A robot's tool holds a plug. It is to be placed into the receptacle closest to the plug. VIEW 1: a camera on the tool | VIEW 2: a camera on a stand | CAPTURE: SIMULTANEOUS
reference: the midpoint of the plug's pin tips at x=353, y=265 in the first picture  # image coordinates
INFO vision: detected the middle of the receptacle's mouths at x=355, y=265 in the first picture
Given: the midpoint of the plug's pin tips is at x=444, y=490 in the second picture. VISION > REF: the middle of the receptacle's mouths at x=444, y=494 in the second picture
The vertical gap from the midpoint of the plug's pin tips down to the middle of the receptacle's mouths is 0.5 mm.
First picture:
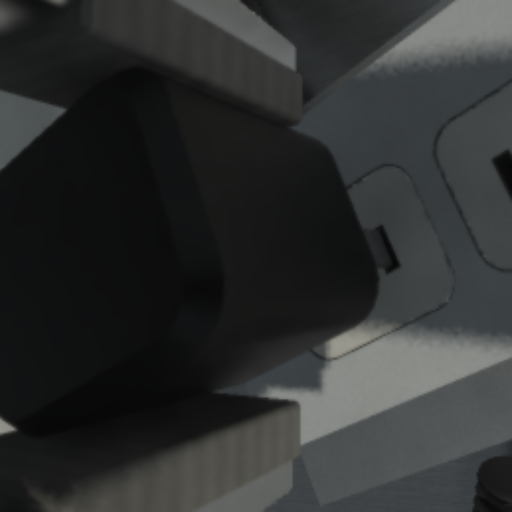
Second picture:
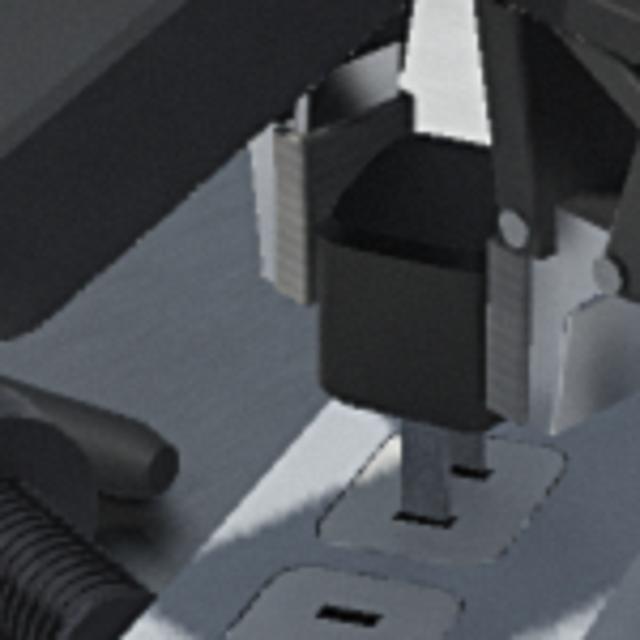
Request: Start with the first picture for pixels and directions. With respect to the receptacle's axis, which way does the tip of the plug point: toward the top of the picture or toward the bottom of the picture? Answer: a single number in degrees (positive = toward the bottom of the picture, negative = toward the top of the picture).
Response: 4.4

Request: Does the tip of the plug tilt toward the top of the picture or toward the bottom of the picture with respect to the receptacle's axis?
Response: down

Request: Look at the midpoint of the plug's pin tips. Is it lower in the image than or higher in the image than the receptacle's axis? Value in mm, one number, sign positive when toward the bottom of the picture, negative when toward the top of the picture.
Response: 0.0

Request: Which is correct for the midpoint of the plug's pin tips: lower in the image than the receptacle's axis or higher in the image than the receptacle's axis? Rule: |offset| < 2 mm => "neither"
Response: neither

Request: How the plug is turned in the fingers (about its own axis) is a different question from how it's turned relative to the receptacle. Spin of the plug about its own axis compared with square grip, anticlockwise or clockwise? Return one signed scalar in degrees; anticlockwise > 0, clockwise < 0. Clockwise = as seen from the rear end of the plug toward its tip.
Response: 24.0

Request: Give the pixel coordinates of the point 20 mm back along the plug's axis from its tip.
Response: x=267, y=263

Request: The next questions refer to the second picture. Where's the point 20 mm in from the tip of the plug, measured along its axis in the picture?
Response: x=445, y=358

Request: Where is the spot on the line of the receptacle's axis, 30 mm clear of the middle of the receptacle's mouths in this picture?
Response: x=434, y=287

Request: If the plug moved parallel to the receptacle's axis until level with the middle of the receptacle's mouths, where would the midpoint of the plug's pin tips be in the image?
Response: x=444, y=494

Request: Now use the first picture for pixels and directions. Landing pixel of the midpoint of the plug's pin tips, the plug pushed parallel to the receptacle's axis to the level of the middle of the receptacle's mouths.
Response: x=355, y=265
